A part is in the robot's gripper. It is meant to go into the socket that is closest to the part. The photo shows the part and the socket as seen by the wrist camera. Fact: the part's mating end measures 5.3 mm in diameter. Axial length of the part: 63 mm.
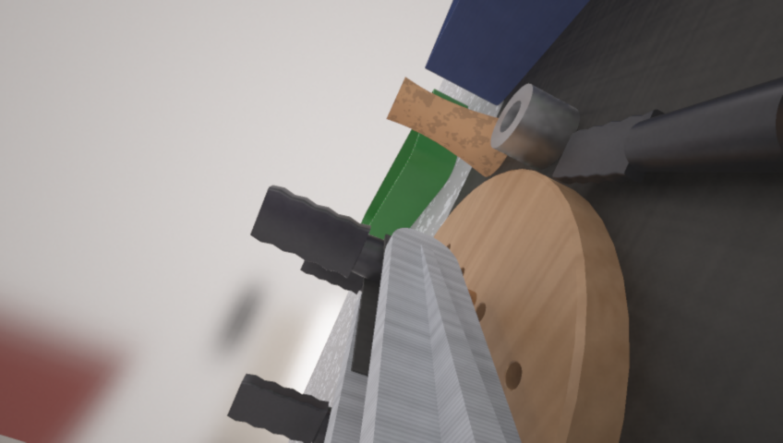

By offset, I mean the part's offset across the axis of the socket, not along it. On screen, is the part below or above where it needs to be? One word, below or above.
above
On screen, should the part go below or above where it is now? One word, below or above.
below
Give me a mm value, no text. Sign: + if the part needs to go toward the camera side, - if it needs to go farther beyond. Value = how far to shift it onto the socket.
-4
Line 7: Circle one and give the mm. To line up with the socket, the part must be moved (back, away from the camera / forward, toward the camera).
Back, away from the camera, 4 mm
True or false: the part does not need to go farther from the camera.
False
